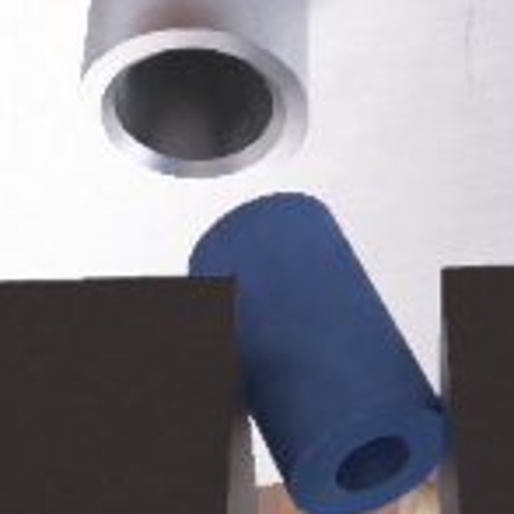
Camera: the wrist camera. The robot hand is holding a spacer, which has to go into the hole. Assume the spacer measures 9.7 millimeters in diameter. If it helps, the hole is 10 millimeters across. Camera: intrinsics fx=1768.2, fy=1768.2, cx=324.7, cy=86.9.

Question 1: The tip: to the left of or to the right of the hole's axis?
Right
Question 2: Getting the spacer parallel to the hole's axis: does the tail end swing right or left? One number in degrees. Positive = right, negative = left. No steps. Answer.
-22
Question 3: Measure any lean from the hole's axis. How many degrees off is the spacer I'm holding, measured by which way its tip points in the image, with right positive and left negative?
-22°
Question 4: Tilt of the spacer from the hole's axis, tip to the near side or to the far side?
Far side
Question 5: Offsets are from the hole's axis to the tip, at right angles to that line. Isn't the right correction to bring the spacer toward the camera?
Yes
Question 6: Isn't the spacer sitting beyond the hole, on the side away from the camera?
Yes
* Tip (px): (262, 251)
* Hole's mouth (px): (193, 115)
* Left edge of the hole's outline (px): (113, 112)
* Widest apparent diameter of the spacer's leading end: 160 px
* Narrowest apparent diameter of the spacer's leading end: 100 px
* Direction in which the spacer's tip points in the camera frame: [-0.39, -0.63, 0.67]
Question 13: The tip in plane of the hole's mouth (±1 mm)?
No
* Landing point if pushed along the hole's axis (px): (263, 158)
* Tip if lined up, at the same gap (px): (187, 208)
